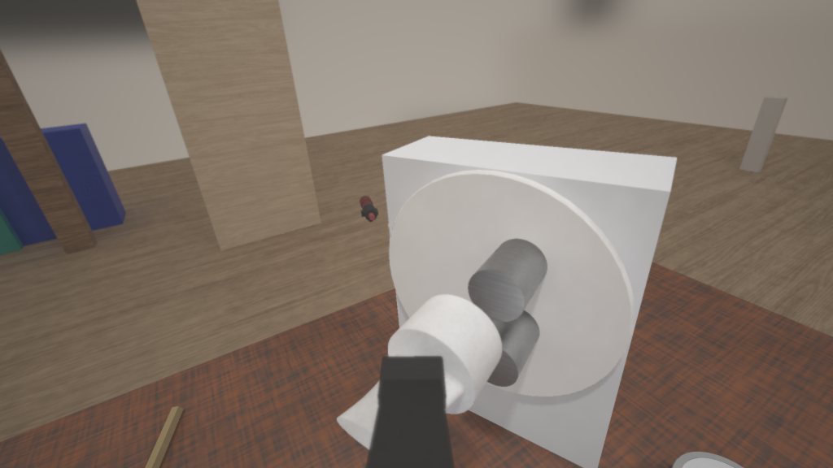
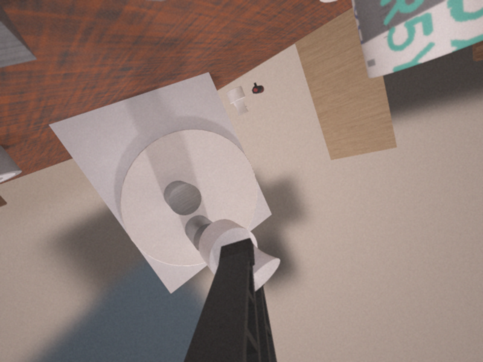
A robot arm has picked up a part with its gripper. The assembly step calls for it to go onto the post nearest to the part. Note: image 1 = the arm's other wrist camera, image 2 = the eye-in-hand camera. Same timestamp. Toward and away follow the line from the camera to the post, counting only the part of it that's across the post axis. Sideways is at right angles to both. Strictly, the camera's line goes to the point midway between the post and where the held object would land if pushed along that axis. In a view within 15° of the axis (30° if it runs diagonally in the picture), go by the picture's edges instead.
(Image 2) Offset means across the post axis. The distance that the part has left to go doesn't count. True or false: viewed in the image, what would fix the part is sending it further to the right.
False
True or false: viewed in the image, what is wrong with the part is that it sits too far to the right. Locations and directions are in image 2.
True
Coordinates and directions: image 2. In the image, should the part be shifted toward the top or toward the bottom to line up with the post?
Toward the bottom
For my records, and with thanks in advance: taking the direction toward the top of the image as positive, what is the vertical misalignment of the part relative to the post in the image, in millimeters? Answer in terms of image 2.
+5 mm
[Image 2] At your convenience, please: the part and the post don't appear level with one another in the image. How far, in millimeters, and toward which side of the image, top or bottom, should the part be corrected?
Toward the bottom, 5 mm
